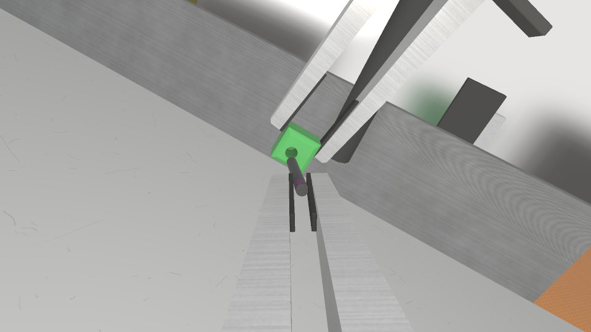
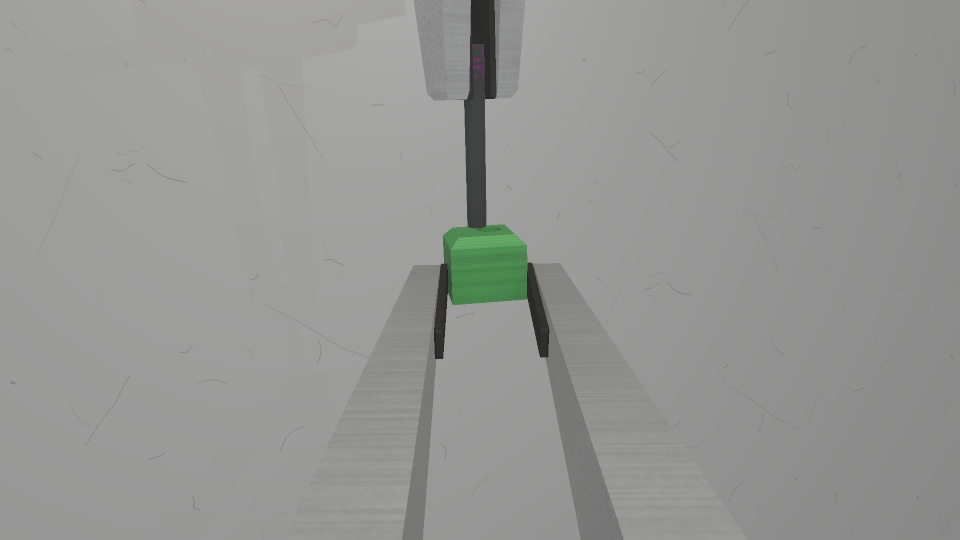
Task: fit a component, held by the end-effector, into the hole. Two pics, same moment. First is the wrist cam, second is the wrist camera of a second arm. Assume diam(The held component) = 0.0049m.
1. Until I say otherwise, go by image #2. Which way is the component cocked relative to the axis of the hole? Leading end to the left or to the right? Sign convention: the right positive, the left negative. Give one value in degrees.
-1
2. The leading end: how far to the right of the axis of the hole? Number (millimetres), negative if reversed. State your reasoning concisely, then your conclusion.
Leading end at (476, 225), hole at (489, 229)
Gap along the axis ≈ 0.5 mm
Pushed straight in, it lands at (477, 227)
Its miss has a component of 11.9 px to the left
Scale that way ≈ 3.93 px/mm
Offset = 11.9 / 3.93 = 3.0 mm
Final answer: -3.0
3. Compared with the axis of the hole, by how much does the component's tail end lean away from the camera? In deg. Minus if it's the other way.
-8
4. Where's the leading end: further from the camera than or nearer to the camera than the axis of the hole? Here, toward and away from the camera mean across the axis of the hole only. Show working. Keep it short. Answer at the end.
Image #2: leading end at (476, 225), hole at (489, 229)
Image #1: leading end at (291, 162), hole at (291, 152)
Let g be the gap along the axis, d the offset away from image #2's camera, and s the offset to the right in image #2
s ≈ -3.0 mm
In image #2 it looks 1.1 mm out along the axis: 0.98 g + 0.2 d = 1.1
In image #1 it looks -0.1 mm across the axis (right is positive): -0.67 d - 0.74 s = -0.1
Solving: g = 0.4 mm, d = 3.5 mm
Final answer: further
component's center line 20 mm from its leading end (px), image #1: (295, 173)
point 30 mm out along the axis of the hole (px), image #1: (292, 176)
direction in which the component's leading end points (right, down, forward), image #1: [-0.08, -0.25, 0.96]
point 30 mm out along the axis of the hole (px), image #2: (485, 106)
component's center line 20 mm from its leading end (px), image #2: (475, 147)
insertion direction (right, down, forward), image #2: [0.04, 0.97, 0.26]
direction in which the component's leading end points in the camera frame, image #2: [0.03, 0.92, 0.39]
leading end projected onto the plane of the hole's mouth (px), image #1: (291, 161)
